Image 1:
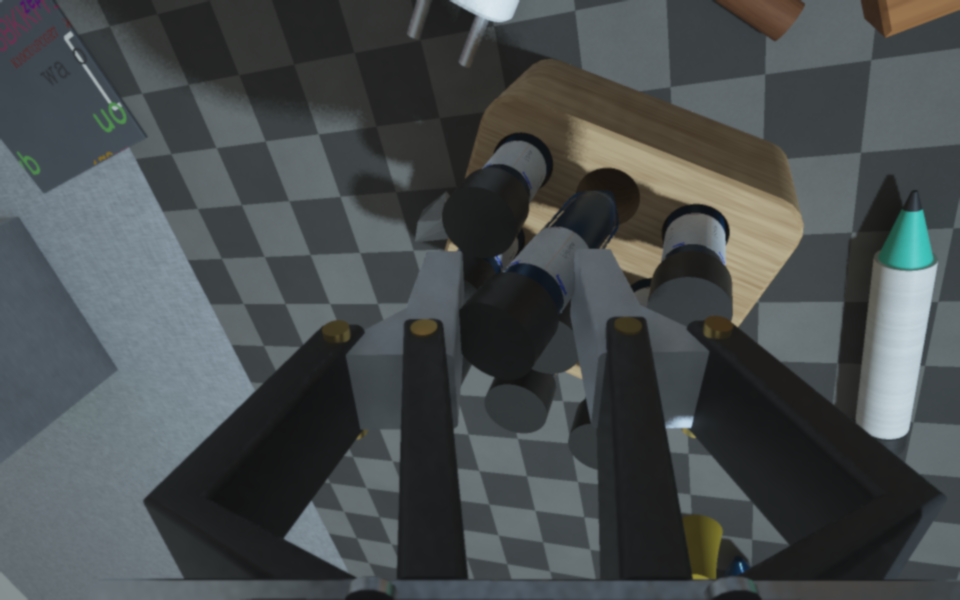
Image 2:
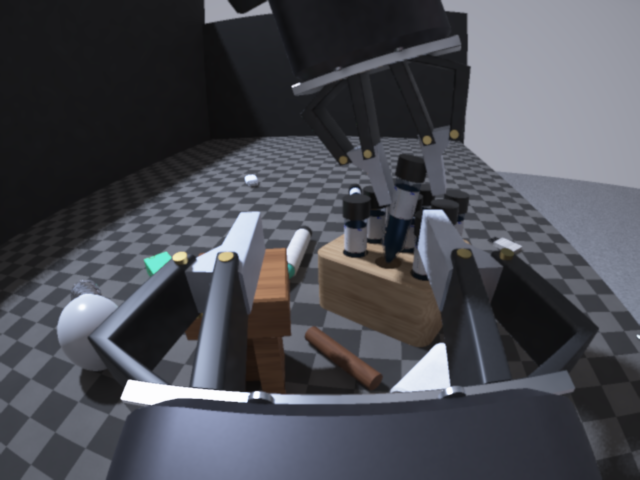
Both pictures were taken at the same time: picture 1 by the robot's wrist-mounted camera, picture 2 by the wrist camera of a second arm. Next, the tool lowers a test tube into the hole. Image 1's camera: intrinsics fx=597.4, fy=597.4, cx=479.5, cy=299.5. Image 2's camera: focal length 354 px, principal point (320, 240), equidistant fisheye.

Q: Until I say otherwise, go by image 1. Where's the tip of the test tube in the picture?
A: (607, 196)

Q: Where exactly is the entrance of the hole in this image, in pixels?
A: (607, 197)

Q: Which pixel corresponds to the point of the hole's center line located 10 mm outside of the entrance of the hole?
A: (601, 213)

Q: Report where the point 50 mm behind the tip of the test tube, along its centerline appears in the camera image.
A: (533, 290)

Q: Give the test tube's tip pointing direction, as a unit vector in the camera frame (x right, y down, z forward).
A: [0.47, -0.53, 0.71]

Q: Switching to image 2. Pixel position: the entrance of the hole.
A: (388, 262)

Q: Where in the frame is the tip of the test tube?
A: (388, 262)

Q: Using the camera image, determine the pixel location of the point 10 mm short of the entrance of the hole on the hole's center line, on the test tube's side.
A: (389, 248)

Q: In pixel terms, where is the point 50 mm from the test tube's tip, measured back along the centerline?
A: (406, 189)

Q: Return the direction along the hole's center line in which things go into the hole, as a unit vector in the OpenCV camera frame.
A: [0.03, 0.90, 0.43]

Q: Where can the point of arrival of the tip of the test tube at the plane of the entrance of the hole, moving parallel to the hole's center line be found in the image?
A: (388, 262)

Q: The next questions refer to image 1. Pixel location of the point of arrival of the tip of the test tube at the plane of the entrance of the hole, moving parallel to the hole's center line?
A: (607, 196)

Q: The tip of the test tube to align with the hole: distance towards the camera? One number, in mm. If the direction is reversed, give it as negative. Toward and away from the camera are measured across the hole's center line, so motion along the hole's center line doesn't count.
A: -0.5

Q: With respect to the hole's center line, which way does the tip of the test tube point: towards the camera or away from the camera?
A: Towards

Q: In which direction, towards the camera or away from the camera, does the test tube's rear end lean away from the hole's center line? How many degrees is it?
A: Away, 4°

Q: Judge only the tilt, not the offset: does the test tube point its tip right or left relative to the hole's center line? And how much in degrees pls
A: Right, 9°

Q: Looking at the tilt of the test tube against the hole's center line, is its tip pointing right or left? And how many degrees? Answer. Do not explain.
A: Right, 9°
